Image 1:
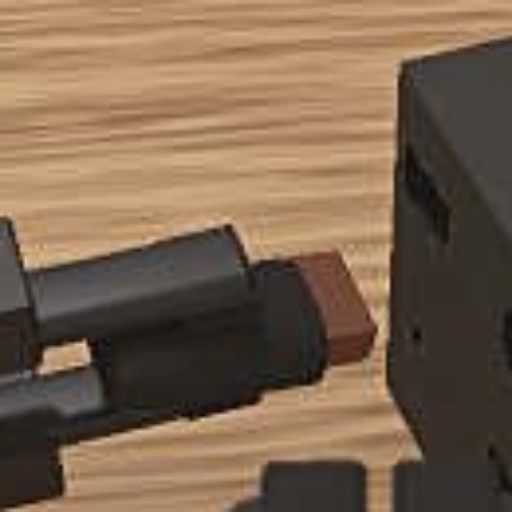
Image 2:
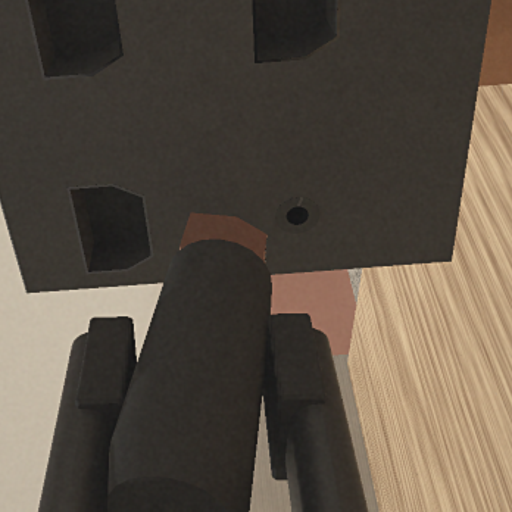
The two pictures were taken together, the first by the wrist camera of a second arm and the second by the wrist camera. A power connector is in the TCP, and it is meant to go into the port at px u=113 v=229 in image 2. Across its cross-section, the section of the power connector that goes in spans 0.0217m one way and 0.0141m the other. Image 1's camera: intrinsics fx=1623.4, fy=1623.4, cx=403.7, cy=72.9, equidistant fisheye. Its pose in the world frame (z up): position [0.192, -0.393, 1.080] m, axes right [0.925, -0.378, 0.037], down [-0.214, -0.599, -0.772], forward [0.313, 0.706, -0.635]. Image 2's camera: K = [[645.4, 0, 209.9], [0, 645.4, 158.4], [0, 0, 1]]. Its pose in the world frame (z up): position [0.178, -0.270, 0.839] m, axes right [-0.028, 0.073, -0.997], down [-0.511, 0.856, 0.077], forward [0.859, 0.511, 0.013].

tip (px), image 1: (351,312)
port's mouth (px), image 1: (425,201)
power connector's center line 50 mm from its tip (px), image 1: (111,348)
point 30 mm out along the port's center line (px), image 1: (279,239)
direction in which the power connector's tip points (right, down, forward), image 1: [0.89, -0.08, 0.44]
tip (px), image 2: (228,262)
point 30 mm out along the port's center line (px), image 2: (95,334)
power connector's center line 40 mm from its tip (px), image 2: (188,447)
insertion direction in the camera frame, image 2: [-0.03, -0.51, 0.86]
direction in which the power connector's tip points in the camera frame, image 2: [0.16, -0.50, 0.85]
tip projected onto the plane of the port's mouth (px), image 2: (224,213)
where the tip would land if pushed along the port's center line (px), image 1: (424,292)
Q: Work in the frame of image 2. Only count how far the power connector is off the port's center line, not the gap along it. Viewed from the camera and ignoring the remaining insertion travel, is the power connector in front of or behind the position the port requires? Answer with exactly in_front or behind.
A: in_front
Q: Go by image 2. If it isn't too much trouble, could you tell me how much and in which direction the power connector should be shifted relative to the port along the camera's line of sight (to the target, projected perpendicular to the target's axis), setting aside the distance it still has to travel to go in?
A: 5 mm away from the camera
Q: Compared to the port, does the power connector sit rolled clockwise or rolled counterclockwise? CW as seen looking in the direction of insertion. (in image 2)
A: clockwise
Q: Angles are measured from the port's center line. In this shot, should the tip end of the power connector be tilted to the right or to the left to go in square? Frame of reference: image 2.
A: It should be tilted to the left.
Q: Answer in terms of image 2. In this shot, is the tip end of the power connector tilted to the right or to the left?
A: It's tilted to the right.
